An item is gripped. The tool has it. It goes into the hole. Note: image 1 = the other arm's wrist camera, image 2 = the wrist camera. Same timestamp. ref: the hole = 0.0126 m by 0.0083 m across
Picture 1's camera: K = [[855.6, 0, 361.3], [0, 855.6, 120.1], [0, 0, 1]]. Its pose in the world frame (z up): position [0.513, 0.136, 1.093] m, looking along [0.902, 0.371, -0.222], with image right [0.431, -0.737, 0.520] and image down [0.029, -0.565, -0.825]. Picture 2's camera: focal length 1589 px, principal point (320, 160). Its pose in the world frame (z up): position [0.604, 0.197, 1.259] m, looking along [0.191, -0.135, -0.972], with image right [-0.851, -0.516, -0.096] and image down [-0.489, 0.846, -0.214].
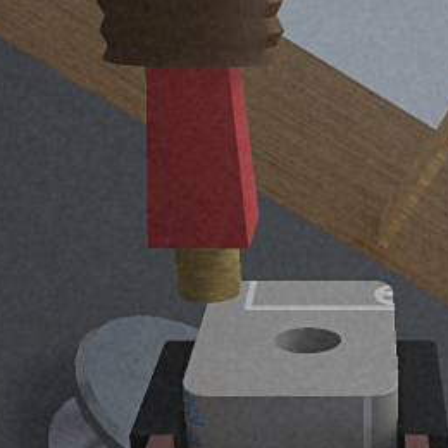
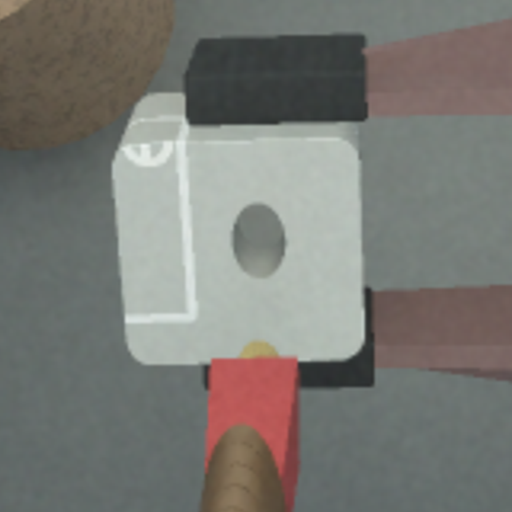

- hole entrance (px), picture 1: (307, 340)
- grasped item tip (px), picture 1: (209, 292)
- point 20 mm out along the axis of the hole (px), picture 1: (305, 244)
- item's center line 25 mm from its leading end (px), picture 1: (200, 165)
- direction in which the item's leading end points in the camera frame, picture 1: [0.00, 0.94, 0.34]
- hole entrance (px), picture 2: (258, 241)
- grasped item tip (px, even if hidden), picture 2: (259, 373)
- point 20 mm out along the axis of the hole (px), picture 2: (252, 293)
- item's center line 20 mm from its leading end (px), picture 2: (253, 437)
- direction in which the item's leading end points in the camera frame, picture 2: [0.01, -0.32, 0.95]
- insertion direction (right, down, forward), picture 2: [0.01, -0.32, 0.95]
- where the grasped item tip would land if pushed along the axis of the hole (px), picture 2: (262, 344)
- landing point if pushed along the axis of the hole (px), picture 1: (212, 339)

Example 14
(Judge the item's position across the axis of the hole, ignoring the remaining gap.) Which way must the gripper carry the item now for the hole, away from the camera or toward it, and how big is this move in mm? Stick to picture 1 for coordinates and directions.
Toward the camera, 2.7 mm.

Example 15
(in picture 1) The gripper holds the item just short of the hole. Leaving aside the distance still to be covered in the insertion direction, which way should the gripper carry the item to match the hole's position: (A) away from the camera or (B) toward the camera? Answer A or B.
B

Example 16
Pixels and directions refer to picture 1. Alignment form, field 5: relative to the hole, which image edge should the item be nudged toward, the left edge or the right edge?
Right edge

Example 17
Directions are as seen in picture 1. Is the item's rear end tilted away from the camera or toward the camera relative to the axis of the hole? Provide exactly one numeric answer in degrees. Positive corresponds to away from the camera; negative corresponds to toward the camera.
0

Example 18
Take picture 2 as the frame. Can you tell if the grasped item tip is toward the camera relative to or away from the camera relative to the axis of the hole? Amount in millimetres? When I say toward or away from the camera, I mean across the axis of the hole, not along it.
away, 17.4 mm

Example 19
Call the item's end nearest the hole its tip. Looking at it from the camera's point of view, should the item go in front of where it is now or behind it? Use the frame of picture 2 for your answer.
front

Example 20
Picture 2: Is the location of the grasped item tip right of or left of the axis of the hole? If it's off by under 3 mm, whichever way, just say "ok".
ok
